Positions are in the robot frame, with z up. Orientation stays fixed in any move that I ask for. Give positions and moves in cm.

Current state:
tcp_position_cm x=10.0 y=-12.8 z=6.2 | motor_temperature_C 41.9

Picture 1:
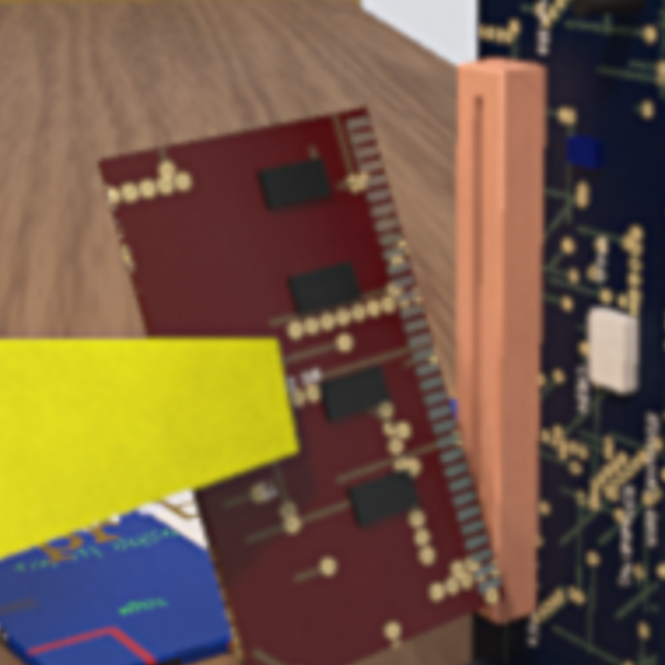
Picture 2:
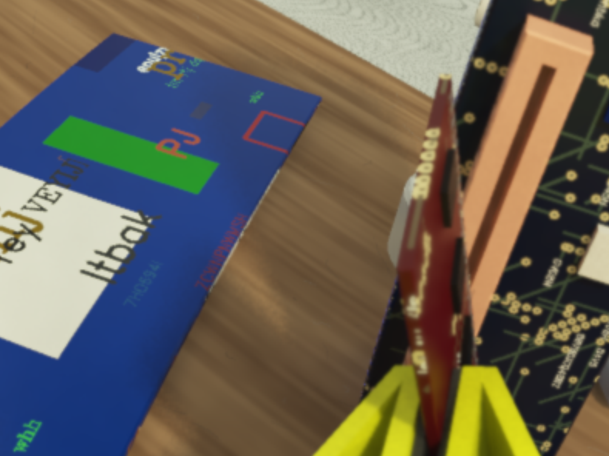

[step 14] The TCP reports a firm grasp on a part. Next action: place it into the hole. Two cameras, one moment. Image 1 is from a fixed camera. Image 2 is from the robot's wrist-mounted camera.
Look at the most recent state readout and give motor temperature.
41.9 C
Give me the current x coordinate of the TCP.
10.0 cm
